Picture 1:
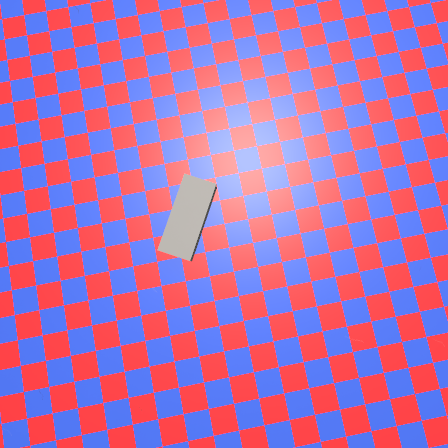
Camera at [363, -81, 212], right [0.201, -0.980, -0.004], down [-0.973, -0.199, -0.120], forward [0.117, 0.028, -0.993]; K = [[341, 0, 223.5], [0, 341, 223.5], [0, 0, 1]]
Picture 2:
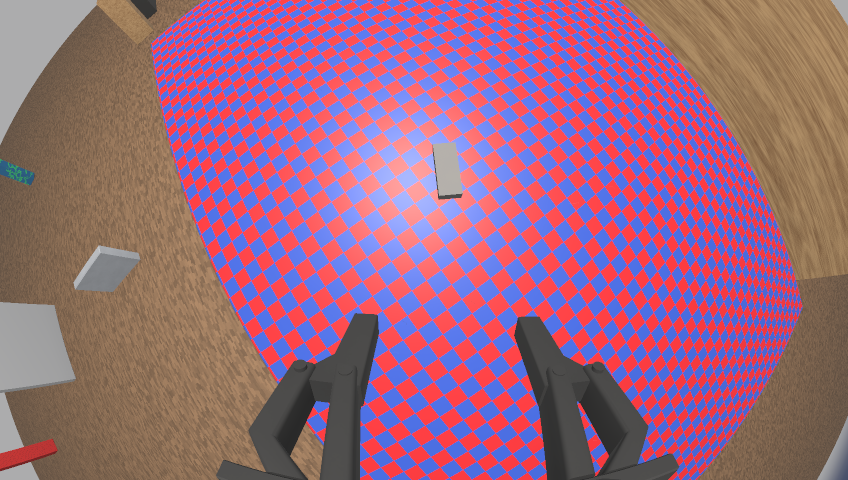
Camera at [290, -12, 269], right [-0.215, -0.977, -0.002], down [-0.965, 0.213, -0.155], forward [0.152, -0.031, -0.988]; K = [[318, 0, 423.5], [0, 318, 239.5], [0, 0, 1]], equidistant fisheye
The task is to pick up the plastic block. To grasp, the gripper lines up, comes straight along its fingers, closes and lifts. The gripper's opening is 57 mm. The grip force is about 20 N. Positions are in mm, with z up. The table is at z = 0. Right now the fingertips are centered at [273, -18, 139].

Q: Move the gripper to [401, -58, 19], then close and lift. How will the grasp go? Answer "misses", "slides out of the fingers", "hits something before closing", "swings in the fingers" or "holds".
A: misses

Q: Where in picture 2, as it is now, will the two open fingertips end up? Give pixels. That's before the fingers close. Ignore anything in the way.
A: [416, 147] and [482, 150]

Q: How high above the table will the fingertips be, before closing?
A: 19 mm

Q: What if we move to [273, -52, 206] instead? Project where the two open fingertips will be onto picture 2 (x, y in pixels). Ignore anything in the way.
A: [496, 325] and [696, 310]

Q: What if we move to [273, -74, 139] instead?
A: [511, 294] and [623, 292]

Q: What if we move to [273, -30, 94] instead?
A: [411, 311] and [513, 312]

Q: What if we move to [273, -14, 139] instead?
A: [368, 326] and [506, 329]

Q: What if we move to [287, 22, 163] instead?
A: [256, 310] and [412, 322]

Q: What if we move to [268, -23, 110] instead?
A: [397, 326] and [511, 328]

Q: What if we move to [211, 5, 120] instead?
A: [368, 444] and [482, 447]

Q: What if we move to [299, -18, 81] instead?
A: [383, 271] and [479, 273]
